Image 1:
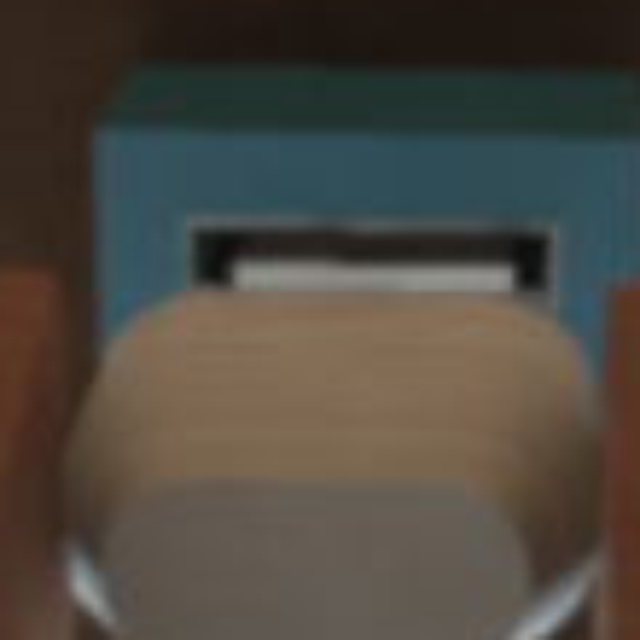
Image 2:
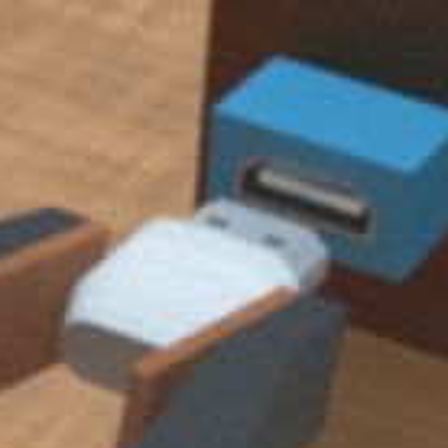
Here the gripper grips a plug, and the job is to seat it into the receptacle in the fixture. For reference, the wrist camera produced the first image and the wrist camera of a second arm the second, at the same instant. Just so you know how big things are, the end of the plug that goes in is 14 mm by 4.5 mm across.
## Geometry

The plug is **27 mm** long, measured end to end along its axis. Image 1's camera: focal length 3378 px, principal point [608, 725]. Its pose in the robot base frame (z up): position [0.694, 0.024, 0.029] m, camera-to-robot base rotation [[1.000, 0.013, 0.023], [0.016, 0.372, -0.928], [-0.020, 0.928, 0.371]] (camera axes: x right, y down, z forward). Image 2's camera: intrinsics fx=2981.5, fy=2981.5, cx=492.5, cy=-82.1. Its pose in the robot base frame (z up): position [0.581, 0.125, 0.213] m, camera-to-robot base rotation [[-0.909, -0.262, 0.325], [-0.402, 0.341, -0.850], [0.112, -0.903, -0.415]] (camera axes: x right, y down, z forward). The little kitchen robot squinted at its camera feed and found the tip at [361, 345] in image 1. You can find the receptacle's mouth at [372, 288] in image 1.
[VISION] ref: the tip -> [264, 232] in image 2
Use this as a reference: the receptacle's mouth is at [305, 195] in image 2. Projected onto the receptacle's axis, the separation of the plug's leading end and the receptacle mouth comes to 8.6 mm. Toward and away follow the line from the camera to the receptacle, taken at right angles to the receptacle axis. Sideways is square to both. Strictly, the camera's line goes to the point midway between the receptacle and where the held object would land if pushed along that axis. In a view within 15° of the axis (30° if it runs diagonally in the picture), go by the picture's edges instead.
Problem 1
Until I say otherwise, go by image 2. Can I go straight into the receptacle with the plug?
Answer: Yes. It's lined up and straight, so guide it straight in.
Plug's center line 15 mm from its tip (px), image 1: [338, 463]
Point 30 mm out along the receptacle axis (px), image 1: [327, 523]
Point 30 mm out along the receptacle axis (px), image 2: [154, 334]
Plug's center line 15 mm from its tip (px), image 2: [188, 302]
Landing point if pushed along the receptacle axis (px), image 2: [305, 195]
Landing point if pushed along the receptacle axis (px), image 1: [372, 287]
